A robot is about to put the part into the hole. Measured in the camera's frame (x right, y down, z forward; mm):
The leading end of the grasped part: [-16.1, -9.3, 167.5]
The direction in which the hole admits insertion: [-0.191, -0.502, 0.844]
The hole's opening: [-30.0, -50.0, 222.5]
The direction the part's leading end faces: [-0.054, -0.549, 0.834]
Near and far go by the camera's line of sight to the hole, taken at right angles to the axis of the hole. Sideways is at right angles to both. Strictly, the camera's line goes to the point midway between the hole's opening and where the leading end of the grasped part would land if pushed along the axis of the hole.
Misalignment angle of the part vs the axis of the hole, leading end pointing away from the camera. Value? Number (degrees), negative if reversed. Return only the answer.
-1

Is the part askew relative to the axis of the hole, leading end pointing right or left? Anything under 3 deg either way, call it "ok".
right

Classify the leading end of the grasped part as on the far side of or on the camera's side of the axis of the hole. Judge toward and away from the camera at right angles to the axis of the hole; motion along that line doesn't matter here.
far side
